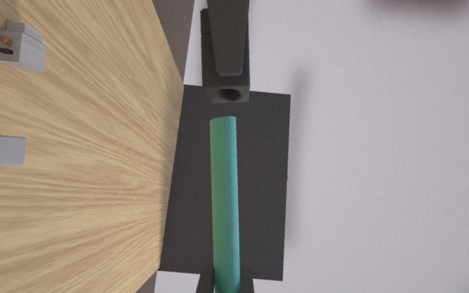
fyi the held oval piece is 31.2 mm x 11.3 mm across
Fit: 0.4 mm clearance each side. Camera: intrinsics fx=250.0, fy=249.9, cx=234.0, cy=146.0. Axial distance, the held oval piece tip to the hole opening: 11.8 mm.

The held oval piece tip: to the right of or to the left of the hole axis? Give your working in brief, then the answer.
Leading end at (222, 119), hole at (228, 96)
Gap along the axis ≈ 11.8 mm
Pushed straight in, it lands at (221, 96)
Its miss has a component of 7.3 px to the left
Scale that way ≈ 1.95 px/mm
Offset = 7.3 / 1.95 = 3.7 mm
Answer: left
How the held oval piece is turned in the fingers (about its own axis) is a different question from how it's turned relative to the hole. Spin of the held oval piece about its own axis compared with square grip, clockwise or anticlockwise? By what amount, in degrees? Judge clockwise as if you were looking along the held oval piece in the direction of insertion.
clockwise, 19°
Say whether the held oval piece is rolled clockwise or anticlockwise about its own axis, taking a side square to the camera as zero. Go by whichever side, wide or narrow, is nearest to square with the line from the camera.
clockwise
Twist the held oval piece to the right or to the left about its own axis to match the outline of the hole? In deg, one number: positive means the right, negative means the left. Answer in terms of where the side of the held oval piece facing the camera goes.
-19
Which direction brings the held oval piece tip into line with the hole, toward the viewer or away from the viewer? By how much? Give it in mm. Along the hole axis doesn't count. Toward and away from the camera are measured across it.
Unclear from this view: somewhere between 5.0 mm toward and 7.0 mm away. A closer look or another angle would help.
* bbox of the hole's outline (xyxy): [216, 89, 240, 101]
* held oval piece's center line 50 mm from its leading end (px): (224, 216)
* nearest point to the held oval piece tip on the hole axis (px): (229, 119)
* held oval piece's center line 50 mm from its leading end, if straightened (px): (224, 216)
